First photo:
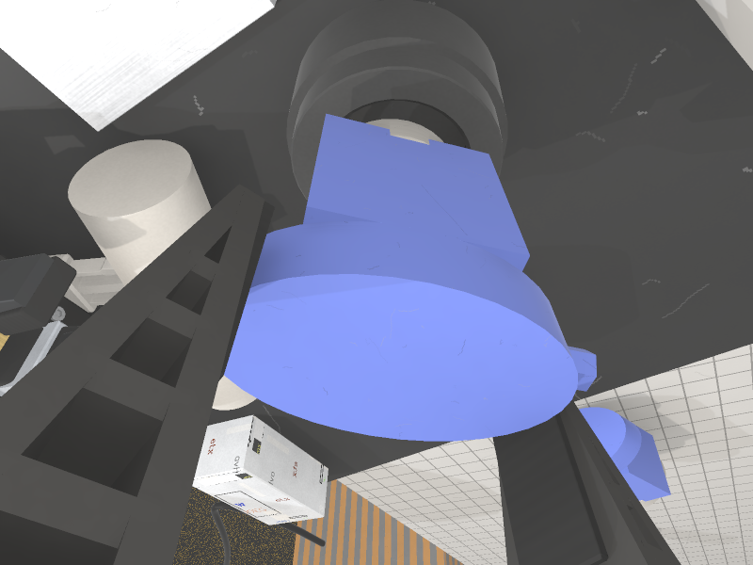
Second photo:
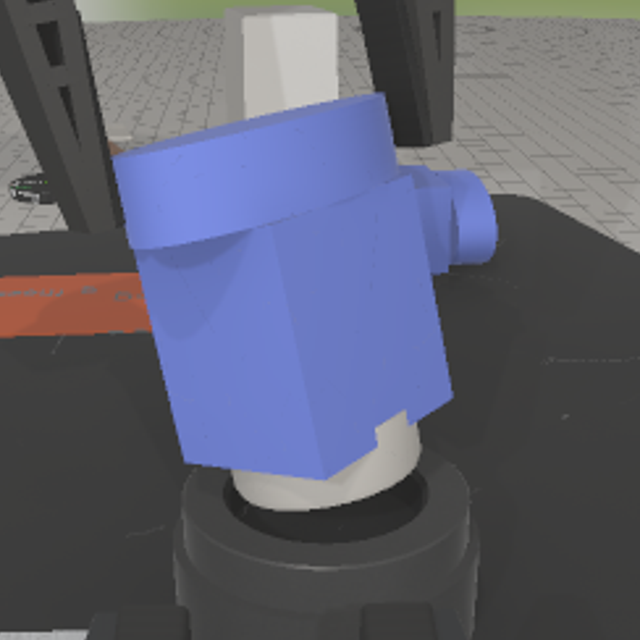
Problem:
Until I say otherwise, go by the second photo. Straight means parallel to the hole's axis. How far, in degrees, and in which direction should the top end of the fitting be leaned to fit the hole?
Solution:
11.2° to the right

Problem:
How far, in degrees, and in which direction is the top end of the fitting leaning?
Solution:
11.2° to the left

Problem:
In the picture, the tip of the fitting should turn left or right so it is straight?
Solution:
left

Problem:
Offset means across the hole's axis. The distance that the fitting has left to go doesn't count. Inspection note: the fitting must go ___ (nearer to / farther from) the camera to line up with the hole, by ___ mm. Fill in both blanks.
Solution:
Farther from, 1.9 mm

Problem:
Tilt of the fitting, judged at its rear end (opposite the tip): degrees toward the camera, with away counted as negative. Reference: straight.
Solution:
-7.0°

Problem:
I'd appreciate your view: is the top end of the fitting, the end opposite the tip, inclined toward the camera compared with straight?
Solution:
No
